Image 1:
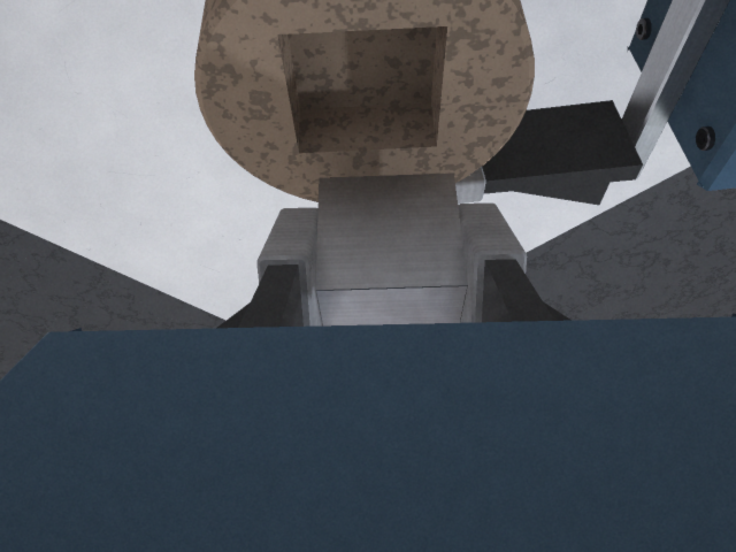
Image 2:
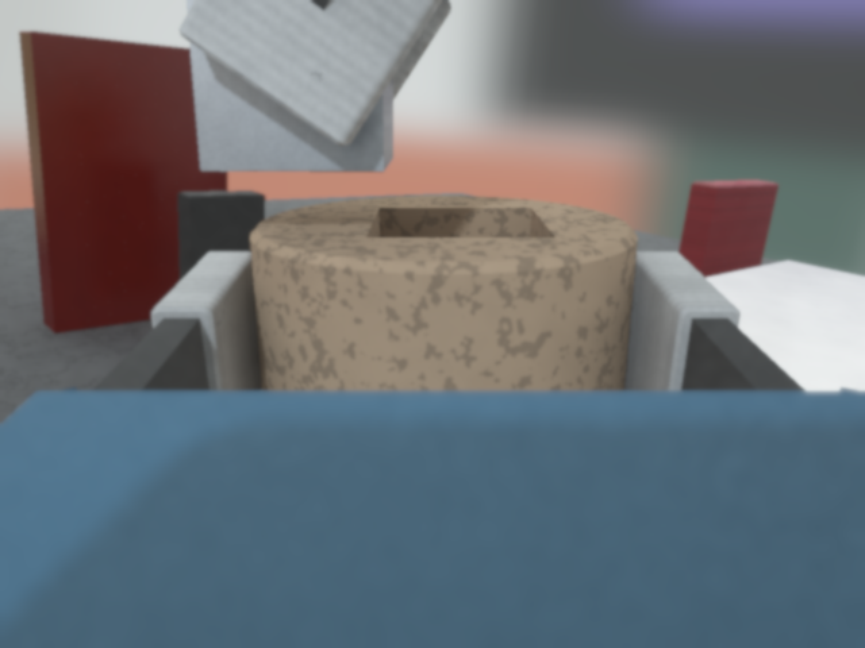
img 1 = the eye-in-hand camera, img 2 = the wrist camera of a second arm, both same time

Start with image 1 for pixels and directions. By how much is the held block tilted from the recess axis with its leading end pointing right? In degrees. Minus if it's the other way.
1
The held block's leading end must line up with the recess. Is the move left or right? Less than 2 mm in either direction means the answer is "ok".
Left
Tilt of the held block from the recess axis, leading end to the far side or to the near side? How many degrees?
0°
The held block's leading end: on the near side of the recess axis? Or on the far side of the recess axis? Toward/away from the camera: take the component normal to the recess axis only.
Far side
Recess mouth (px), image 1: (365, 96)
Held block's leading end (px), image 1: (386, 216)
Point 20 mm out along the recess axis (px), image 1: (369, 181)
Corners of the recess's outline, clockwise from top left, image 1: (277, 34), (447, 26), (436, 146), (298, 153)
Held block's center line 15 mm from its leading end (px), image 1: (389, 278)
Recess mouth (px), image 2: (457, 221)
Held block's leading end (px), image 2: (307, 164)
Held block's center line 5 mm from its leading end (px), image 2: (306, 130)
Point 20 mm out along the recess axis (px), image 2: (459, 92)
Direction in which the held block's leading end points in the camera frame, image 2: [-0.01, 0.96, 0.29]
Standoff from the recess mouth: 9.4 mm
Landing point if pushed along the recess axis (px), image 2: (310, 224)
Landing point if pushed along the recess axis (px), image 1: (384, 181)
